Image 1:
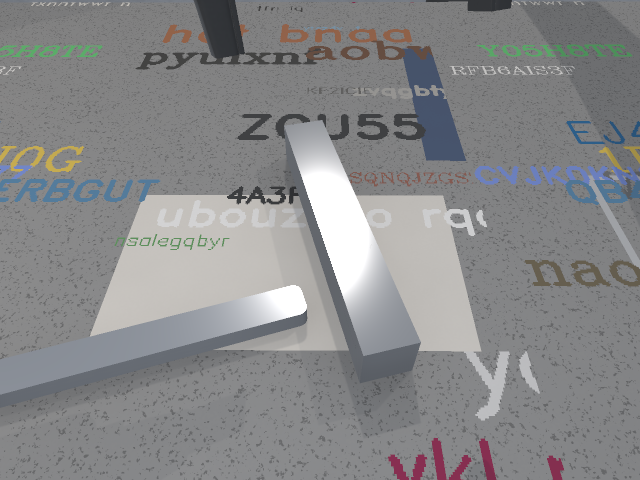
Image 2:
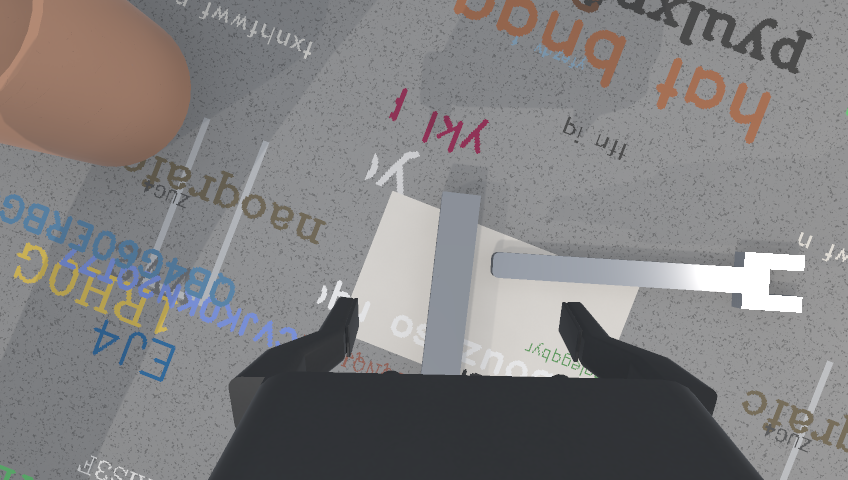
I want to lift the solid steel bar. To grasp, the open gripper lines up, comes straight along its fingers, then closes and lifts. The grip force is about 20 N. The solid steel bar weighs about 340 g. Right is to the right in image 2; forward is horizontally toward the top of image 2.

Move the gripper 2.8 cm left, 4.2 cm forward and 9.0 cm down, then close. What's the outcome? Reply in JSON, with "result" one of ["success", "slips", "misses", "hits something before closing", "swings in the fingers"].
{"result": "hits something before closing"}

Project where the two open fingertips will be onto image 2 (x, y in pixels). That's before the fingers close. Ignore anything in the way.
(332, 201) and (454, 203)

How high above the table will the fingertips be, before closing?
0.6 cm
